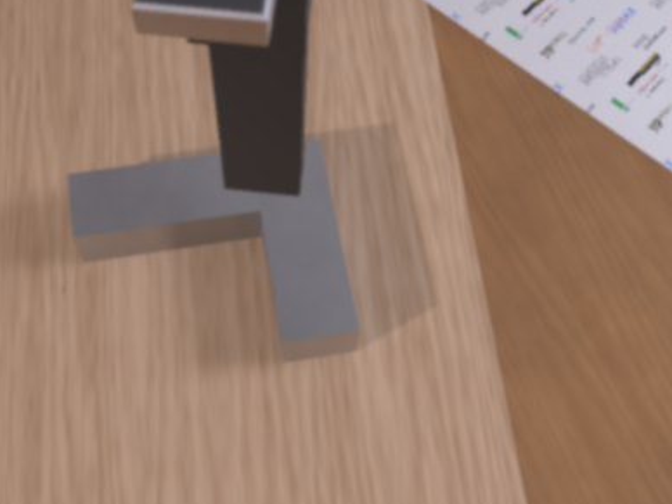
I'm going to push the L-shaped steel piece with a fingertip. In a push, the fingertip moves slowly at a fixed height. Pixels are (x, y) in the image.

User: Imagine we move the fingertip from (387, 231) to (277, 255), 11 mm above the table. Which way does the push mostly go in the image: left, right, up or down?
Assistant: left

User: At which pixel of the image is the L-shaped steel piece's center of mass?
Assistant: (238, 228)

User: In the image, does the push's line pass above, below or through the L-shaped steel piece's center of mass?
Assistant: Below it

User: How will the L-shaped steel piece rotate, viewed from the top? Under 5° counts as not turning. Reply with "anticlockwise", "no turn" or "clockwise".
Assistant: clockwise
